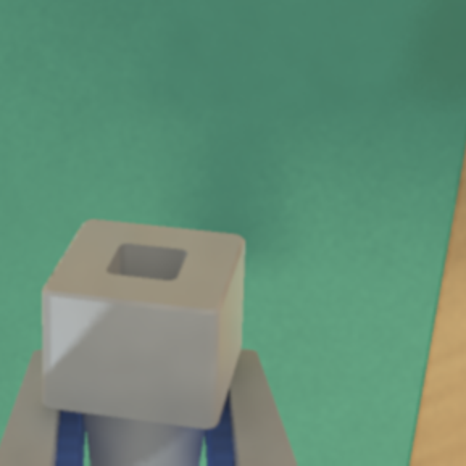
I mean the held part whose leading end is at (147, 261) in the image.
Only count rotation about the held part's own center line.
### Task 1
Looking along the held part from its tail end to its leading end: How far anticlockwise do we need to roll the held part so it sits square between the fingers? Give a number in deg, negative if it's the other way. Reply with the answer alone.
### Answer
-12

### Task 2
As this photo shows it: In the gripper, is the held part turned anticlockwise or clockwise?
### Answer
Clockwise

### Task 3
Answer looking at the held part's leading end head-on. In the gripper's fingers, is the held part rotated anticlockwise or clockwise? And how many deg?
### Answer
12° clockwise

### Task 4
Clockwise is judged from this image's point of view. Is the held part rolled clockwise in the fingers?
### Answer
Yes

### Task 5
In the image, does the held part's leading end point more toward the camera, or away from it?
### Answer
Toward
